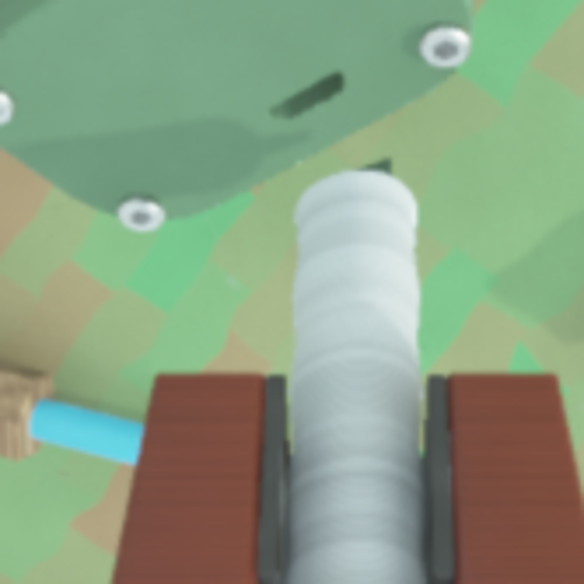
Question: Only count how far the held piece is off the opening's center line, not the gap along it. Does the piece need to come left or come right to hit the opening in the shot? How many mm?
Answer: Left, 5 mm
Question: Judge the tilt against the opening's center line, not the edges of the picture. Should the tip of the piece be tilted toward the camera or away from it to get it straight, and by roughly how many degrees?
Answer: Toward the camera, 7°
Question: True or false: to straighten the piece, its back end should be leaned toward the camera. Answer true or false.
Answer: false
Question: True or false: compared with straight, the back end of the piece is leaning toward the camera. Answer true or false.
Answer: true
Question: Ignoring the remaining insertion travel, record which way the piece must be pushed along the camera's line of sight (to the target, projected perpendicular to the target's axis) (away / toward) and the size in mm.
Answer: Toward, 5 mm
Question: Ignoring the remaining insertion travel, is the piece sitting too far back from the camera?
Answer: Yes.
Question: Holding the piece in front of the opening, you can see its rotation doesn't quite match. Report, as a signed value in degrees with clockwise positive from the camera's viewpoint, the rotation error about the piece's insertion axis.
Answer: +11 degrees
